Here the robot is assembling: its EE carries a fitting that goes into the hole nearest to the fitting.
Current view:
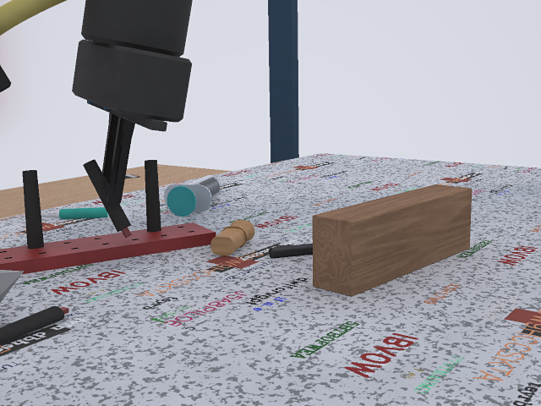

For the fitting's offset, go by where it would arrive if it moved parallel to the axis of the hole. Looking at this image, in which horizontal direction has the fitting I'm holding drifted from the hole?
To the left.
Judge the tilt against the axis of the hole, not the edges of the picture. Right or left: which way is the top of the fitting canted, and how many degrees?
Left, 24 degrees
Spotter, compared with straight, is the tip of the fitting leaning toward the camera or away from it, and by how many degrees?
Toward the camera, 15°
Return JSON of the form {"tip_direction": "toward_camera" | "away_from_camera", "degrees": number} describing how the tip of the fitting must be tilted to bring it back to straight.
{"tip_direction": "away_from_camera", "degrees": 15}
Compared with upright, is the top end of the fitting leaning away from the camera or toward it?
away
